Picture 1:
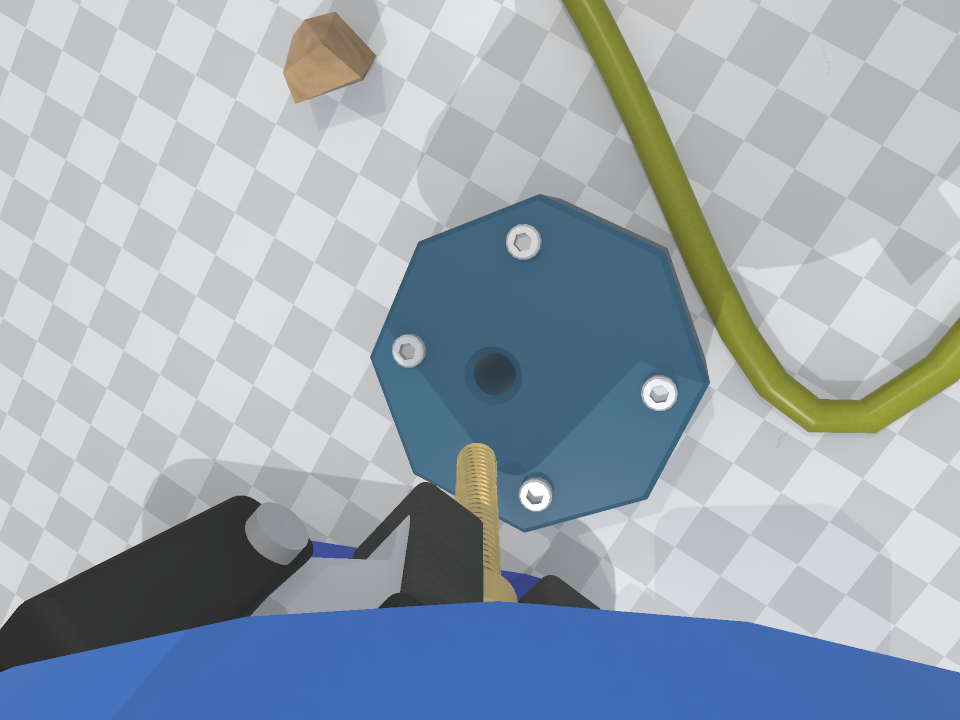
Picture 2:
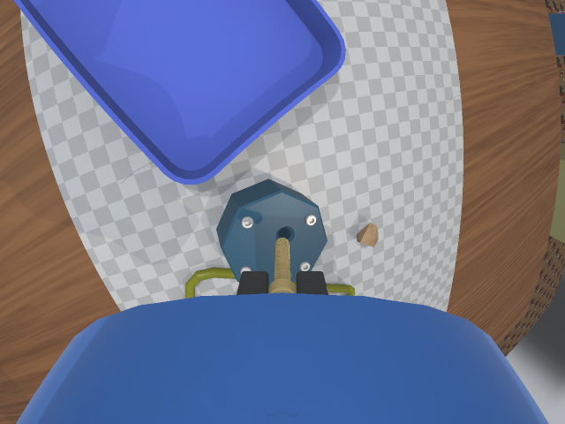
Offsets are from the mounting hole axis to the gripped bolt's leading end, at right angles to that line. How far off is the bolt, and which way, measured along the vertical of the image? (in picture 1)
9.3 mm toward the bottom
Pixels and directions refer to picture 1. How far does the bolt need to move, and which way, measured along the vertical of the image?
9.3 mm toward the top
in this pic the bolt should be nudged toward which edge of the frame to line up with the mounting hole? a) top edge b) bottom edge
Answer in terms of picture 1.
a
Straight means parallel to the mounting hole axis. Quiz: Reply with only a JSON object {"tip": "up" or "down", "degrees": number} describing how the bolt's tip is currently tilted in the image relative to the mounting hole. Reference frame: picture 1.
{"tip": "up", "degrees": 11}
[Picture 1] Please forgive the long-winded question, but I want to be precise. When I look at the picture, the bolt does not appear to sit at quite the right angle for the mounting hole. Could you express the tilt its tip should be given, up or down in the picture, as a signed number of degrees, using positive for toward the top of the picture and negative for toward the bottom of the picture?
-11°
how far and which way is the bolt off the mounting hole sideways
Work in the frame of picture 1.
1.9 mm right
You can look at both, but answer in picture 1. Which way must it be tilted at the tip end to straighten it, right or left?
right
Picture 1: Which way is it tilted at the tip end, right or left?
left
